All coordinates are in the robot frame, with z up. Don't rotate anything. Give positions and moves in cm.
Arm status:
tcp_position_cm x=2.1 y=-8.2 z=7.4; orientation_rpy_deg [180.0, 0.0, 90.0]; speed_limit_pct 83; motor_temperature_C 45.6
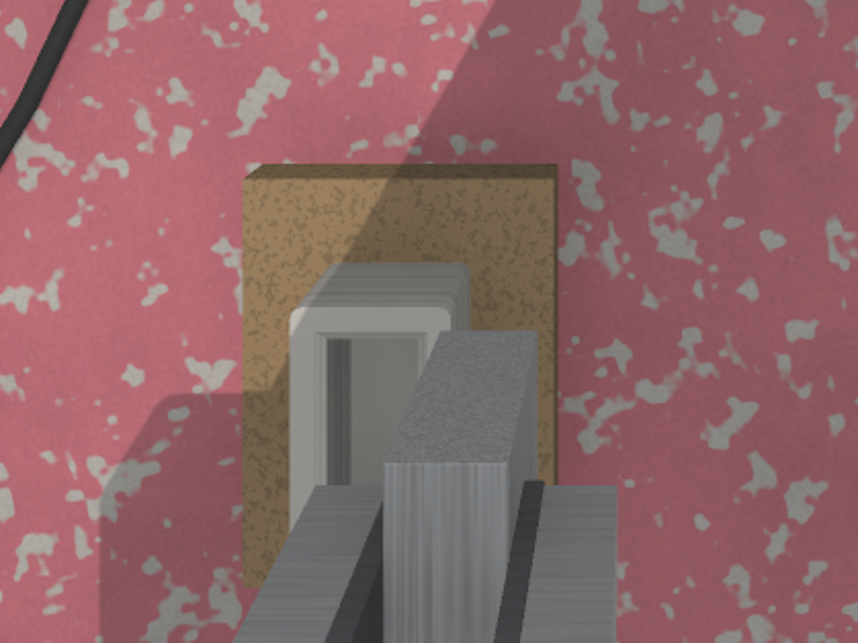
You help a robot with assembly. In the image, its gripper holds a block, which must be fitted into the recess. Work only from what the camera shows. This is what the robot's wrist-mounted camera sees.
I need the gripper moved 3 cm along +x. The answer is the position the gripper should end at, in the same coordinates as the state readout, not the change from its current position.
x=5.1 y=-8.2 z=7.4
